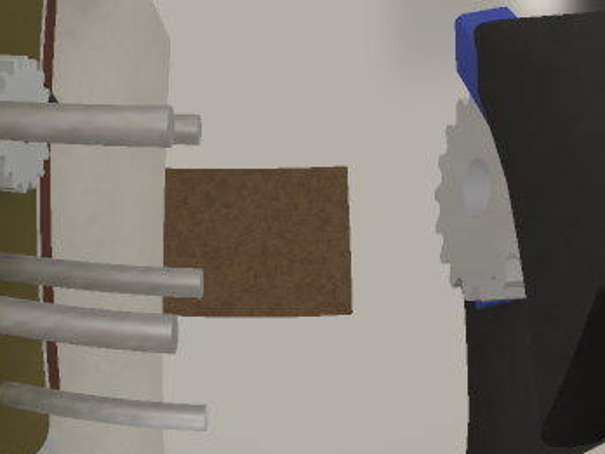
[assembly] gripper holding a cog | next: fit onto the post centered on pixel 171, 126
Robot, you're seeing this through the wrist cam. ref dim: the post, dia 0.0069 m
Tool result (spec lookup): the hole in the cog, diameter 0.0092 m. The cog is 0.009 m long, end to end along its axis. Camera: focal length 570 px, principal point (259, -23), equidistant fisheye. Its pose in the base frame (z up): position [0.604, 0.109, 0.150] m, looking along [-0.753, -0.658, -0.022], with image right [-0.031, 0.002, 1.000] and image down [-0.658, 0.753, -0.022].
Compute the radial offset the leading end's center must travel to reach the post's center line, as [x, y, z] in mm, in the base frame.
[-6.7, -15.2, 0.0]

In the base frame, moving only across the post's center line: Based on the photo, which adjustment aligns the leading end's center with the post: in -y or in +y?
-y

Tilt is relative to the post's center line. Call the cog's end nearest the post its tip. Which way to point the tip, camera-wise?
Away from the camera.

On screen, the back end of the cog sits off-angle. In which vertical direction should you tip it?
Up

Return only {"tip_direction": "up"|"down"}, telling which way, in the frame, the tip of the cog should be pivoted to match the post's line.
{"tip_direction": "down"}

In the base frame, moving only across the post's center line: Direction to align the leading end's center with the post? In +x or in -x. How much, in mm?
-x, 6.7 mm

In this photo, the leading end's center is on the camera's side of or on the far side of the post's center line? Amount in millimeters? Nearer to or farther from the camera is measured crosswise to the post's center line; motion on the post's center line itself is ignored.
Camera's side, 12.0 mm

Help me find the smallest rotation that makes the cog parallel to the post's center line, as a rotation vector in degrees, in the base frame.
[4, 8, 0]
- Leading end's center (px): (476, 189)
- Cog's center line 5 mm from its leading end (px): (506, 189)
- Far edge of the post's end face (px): (174, 127)
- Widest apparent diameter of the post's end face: 42 px
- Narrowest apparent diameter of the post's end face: 7 px
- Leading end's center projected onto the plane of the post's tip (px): (155, 200)
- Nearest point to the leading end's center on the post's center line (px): (448, 118)
